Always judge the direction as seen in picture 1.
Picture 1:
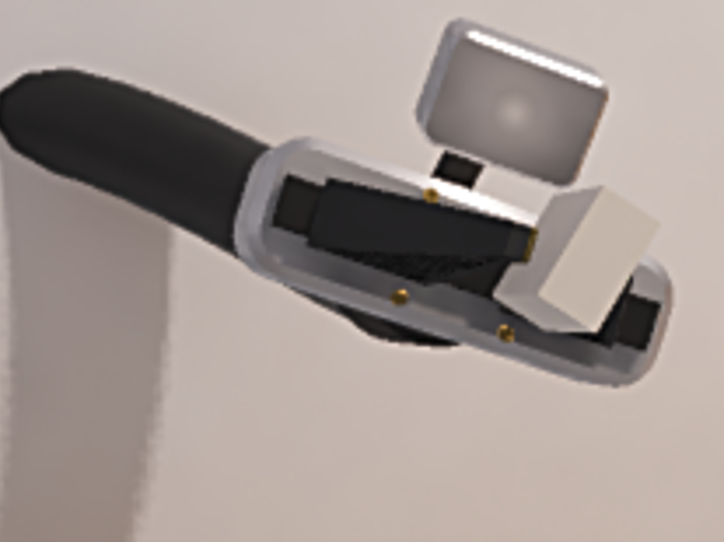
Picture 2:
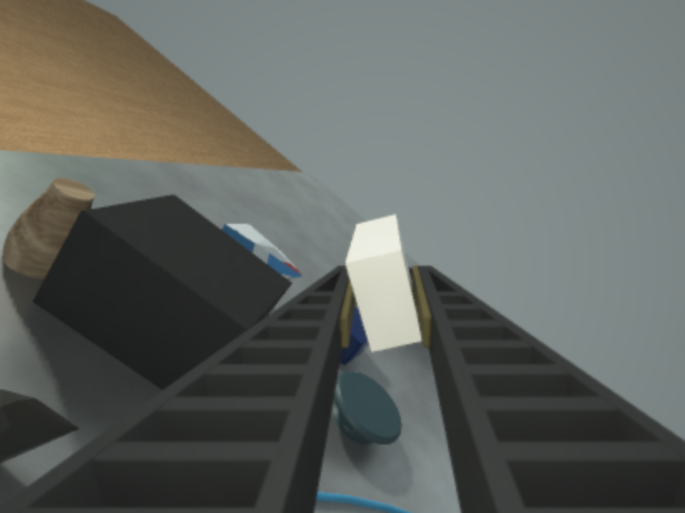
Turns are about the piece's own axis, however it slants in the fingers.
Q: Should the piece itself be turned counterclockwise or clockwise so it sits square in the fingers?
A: Counterclockwise
